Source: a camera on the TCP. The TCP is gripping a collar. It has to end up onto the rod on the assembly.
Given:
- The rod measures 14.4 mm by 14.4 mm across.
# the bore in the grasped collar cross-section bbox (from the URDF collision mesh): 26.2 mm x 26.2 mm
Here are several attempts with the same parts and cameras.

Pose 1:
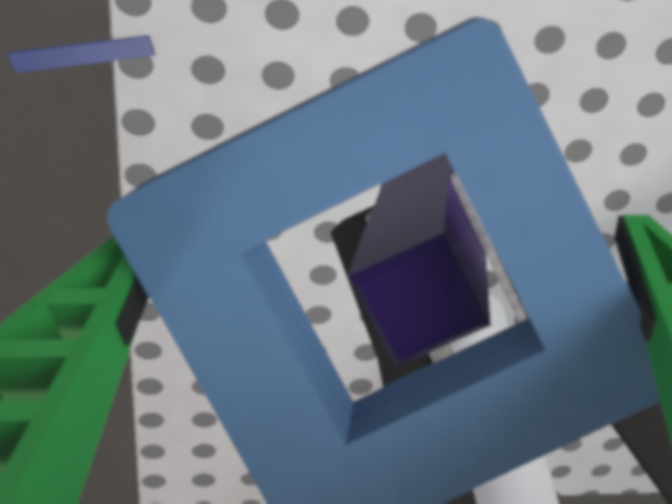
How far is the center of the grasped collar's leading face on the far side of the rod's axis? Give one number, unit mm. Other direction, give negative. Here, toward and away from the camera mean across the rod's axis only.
-5.5

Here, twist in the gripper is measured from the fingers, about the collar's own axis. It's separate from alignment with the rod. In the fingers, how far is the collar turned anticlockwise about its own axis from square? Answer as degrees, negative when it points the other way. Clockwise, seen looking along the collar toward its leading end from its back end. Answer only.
26.3

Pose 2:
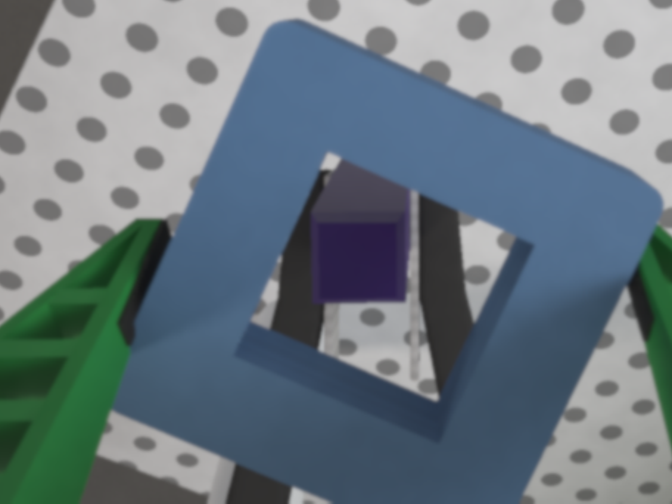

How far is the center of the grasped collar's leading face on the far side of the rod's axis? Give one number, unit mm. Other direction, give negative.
-6.1

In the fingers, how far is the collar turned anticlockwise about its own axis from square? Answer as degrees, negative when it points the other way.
-25.2

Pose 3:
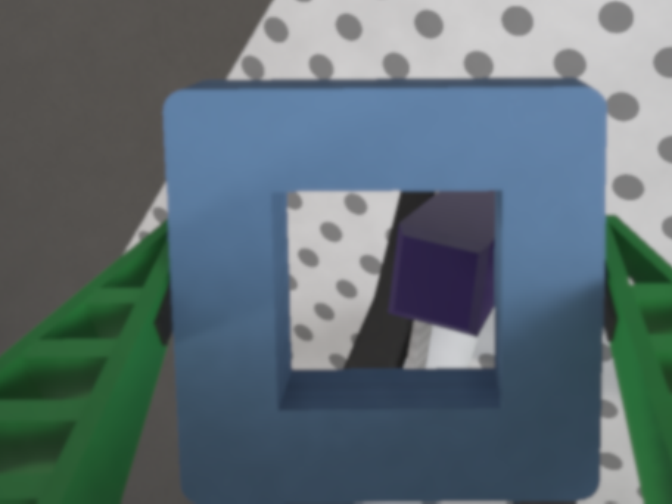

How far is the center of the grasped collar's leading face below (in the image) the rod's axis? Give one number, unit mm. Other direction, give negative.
-7.2

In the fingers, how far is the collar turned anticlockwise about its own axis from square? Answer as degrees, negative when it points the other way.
0.0

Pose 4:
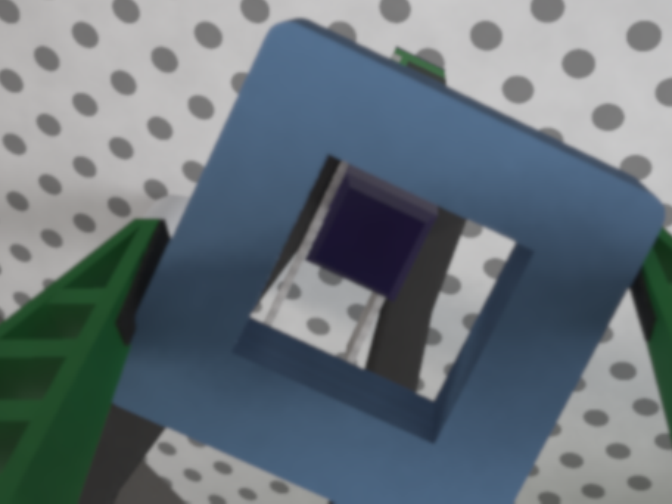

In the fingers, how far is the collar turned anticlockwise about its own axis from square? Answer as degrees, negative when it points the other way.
-26.3

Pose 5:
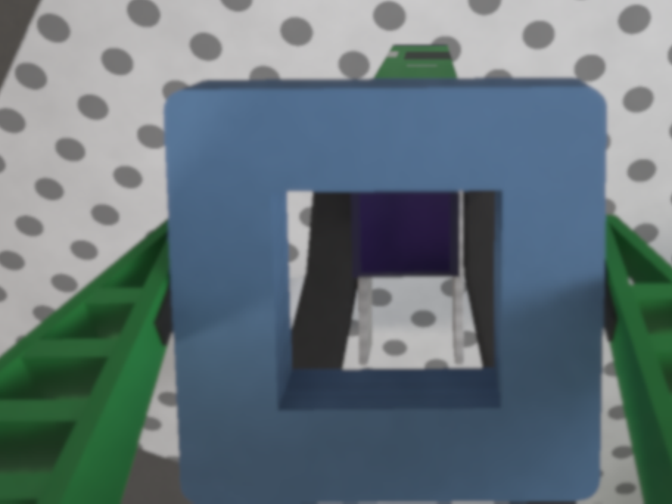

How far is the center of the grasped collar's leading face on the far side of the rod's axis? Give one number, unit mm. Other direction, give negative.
4.4

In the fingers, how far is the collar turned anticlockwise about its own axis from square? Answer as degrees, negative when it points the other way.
0.0

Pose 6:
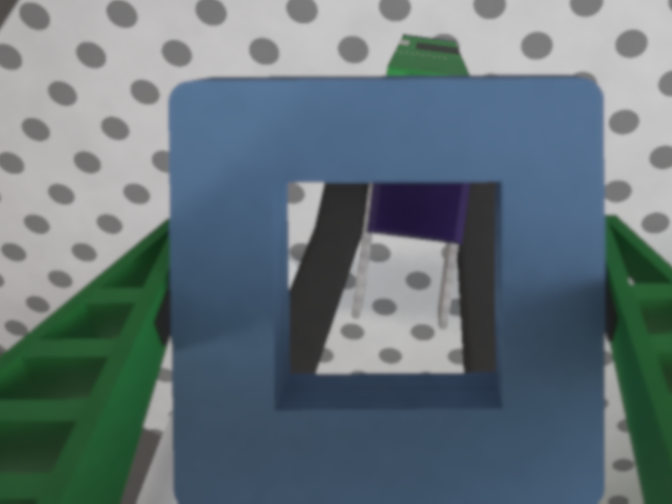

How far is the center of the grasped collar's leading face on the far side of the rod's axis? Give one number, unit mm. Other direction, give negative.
5.6

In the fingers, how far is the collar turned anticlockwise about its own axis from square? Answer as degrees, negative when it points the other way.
0.0

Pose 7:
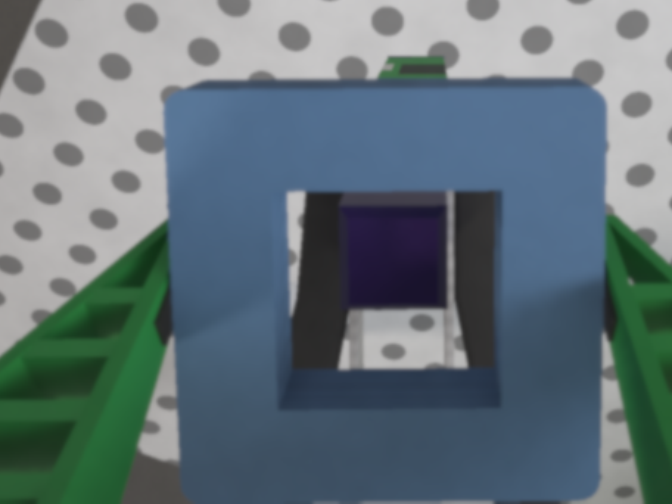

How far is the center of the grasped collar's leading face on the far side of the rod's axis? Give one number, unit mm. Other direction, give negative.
0.0

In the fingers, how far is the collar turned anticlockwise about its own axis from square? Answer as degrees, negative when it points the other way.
0.0

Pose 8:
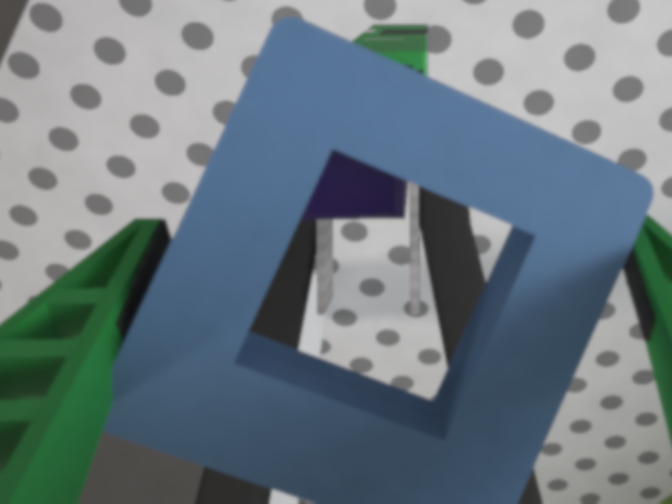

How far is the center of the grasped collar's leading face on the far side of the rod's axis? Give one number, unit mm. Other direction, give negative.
9.3

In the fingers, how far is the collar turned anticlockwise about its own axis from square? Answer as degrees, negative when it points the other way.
-25.3
